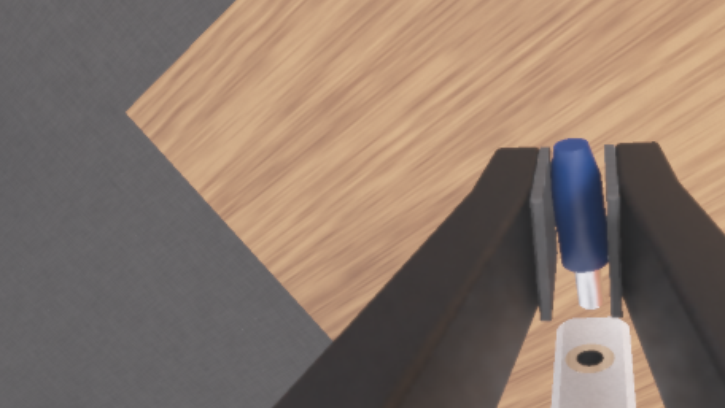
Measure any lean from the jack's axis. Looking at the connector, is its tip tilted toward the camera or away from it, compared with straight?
away
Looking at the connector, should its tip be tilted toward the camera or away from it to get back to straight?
toward
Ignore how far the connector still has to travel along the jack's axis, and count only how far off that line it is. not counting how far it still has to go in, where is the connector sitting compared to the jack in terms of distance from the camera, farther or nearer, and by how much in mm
farther, 3.8 mm
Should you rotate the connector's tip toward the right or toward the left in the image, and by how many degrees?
Toward the left, 4°
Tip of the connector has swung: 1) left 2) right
2
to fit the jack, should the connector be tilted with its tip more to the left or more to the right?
left
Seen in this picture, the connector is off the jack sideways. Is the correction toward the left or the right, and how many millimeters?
Toward the left, 1.0 mm
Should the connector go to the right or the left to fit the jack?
It should go to the left.
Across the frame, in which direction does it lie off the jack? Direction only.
right
